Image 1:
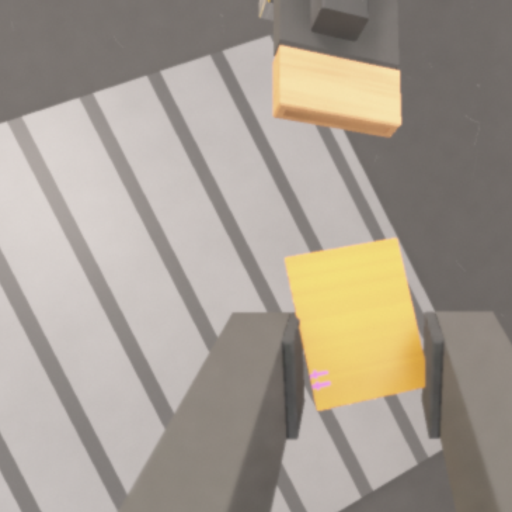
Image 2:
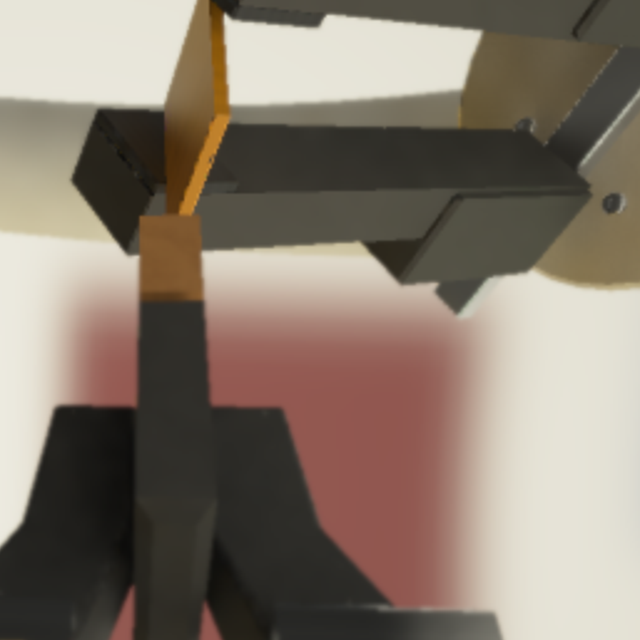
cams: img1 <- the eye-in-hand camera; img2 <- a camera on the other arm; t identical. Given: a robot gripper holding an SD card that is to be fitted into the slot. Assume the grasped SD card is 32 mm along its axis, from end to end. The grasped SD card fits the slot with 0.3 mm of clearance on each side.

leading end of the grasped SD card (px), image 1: (341, 248)
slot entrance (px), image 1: (337, 122)
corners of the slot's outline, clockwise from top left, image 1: (285, 109), (390, 128), (386, 133), (282, 115)
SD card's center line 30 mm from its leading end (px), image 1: (372, 389)
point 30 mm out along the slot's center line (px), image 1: (339, 250)
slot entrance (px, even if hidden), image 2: (164, 317)
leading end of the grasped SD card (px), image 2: (195, 185)
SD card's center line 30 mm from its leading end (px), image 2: (191, 47)
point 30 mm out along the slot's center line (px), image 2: (162, 182)
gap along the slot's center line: 31.2 mm
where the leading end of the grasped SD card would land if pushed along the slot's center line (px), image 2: (203, 326)
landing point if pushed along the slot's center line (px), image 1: (339, 111)

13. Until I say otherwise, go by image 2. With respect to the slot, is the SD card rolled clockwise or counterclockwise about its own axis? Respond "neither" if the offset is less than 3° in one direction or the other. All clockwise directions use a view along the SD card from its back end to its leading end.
counterclockwise

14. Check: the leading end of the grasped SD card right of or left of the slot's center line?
right

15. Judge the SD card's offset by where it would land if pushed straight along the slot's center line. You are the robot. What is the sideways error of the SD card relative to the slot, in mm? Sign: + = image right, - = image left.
+4.5 mm

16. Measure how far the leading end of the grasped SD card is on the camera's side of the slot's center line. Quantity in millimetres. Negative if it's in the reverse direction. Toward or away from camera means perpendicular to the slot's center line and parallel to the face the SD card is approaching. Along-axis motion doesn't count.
-1.6

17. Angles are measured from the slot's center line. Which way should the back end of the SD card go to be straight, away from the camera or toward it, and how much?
Away from the camera, 12 degrees.

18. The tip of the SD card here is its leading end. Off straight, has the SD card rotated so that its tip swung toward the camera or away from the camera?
Away from the camera

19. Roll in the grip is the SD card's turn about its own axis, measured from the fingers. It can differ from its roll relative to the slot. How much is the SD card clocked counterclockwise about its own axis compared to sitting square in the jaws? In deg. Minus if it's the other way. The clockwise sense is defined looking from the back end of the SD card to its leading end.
-8

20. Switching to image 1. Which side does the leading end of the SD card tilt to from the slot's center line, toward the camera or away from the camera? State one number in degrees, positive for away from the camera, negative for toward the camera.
-4

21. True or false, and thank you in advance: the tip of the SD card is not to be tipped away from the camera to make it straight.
False
